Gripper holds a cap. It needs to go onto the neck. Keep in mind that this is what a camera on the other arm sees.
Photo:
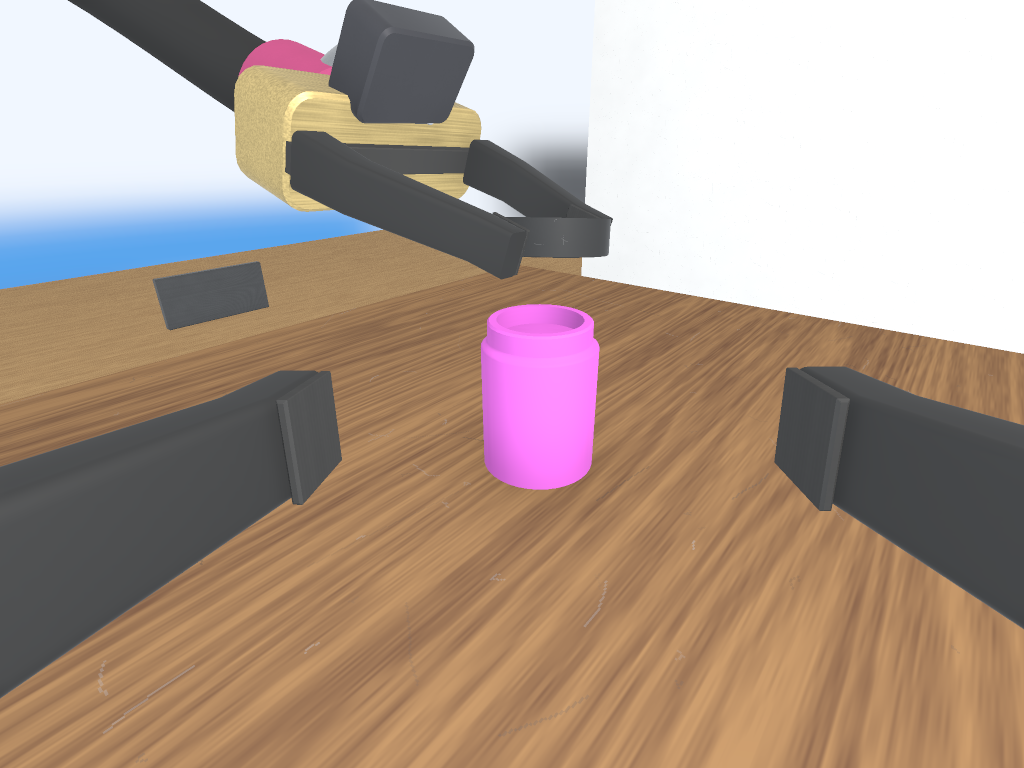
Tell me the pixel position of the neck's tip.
[540, 318]
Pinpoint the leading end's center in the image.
[545, 253]
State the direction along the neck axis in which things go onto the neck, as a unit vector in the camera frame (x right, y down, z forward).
[0.01, 0.91, 0.42]
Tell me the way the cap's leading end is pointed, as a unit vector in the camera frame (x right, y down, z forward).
[-0.02, 0.96, 0.29]
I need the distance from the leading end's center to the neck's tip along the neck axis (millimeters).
28.9 mm
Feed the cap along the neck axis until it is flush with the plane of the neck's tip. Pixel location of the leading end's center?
[544, 318]
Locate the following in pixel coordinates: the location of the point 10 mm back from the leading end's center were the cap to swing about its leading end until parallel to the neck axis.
[546, 229]
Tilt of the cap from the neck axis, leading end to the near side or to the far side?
near side
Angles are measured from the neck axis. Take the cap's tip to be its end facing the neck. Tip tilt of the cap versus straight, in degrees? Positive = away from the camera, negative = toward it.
-8°
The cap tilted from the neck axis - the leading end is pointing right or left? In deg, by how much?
left, 1°
